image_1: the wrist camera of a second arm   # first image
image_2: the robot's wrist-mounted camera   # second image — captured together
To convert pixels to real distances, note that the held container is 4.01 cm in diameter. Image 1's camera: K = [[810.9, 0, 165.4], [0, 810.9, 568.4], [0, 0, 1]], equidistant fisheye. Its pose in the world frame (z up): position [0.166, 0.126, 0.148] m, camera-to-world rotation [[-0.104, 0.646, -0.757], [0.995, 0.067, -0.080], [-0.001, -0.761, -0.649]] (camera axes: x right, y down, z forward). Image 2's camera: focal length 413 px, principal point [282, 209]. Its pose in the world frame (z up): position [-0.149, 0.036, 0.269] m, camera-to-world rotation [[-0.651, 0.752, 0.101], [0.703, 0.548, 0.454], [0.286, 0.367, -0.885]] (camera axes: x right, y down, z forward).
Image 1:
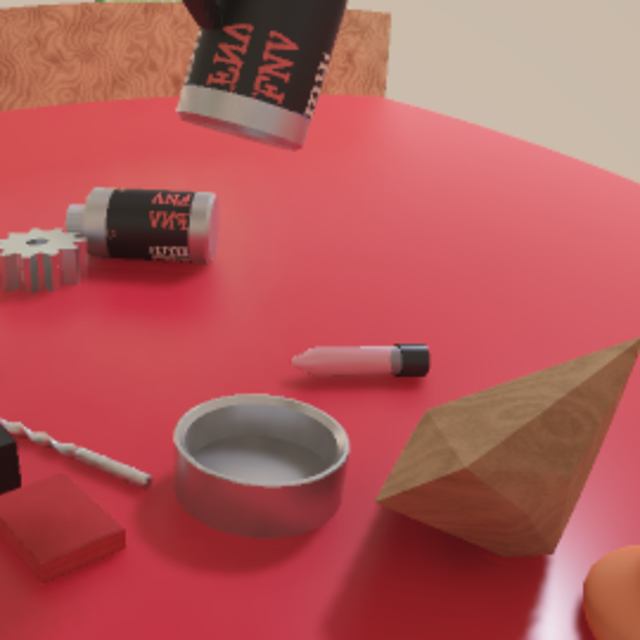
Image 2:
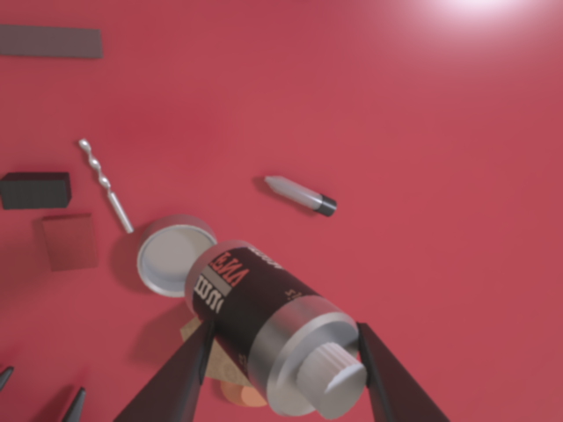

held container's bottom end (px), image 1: [238, 134]
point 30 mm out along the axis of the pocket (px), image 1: [268, 347]
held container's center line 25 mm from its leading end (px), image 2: [251, 304]
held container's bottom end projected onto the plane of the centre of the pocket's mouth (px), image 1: [229, 377]
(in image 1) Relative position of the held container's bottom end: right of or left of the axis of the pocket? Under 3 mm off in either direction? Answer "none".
left
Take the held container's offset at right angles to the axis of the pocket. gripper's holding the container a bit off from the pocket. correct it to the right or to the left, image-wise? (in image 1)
to the right
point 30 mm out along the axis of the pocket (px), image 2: [183, 286]
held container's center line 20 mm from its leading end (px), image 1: [255, 74]
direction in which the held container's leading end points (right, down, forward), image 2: [-0.58, -0.31, 0.75]
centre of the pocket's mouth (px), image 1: [262, 435]
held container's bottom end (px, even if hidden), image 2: [223, 278]
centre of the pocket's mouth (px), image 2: [180, 262]
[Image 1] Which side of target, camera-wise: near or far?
Far.
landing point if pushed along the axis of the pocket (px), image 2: [202, 210]
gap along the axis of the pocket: 85.4 mm
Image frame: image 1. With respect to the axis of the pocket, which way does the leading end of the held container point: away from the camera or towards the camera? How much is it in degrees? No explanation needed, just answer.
towards, 13 degrees
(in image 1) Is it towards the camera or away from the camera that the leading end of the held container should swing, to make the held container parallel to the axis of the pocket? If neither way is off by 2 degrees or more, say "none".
away
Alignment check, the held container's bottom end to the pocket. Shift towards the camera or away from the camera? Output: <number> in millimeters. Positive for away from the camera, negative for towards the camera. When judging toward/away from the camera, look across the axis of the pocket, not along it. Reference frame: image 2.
33.9
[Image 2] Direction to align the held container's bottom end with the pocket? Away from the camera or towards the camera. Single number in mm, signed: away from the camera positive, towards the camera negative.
33.9
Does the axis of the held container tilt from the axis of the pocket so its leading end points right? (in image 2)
no
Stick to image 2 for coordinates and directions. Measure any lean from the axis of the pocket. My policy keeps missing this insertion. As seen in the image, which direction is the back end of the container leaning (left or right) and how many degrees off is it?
Right, 19 degrees
